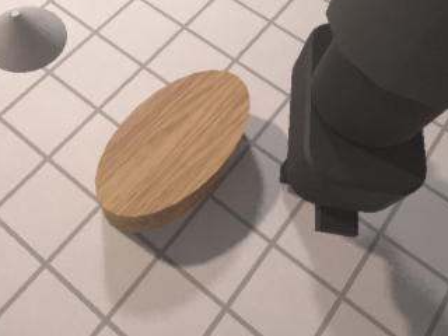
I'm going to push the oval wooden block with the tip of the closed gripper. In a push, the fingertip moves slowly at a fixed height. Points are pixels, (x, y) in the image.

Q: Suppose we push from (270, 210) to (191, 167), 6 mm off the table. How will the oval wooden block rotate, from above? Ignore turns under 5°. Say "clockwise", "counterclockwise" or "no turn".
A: no turn
